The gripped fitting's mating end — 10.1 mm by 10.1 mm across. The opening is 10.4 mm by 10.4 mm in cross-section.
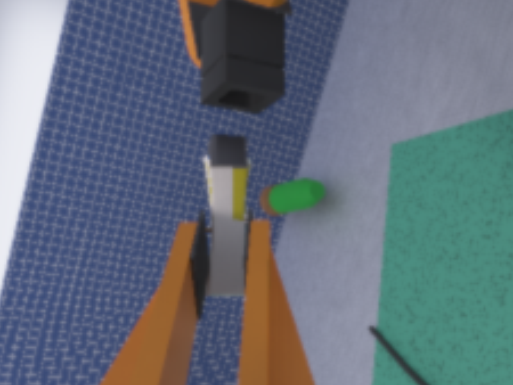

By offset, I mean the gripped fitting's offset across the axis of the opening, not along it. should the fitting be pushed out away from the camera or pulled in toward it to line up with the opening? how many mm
pulled in toward the camera, 10.8 mm
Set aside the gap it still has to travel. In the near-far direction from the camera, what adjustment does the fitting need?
Move it nearer the camera.
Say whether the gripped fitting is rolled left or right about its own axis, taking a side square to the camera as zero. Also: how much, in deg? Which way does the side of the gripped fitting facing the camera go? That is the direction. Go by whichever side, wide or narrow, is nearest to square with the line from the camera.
Hard to tell from this view: somewhere between 16.0° left and 13.0° right. A closer look or another angle would help.
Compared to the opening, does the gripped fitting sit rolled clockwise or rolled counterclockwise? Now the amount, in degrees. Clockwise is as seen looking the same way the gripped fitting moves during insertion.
Unclear from this view: probably between 6.0° clockwise and 23.0° counterclockwise. A closer look or another angle would help.
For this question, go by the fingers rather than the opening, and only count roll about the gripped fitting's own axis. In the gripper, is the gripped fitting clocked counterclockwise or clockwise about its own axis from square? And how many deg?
Can't tell exactly from this view: probably between 39.0° clockwise and 9.0° clockwise. I'd look again from closer, or from another side.
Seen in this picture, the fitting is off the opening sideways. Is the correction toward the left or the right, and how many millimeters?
Toward the right, 3.9 mm
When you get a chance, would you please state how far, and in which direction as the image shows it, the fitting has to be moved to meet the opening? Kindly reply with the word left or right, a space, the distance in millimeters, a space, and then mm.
right 3.9 mm
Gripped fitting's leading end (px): (227, 140)
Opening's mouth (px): (242, 99)
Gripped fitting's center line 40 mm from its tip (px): (228, 285)
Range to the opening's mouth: 16.1 cm
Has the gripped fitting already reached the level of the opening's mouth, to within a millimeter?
No
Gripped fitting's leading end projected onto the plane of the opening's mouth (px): (227, 113)
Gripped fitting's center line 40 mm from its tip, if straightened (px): (226, 285)
